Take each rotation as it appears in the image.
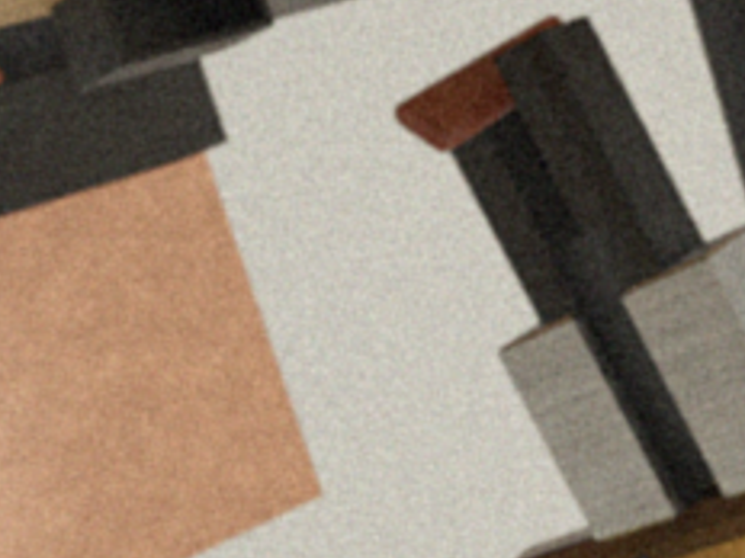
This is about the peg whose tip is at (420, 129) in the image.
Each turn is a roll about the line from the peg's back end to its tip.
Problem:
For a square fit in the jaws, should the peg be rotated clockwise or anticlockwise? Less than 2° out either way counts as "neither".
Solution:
Clockwise
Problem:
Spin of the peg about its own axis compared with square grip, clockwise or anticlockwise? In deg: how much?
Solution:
29° anticlockwise
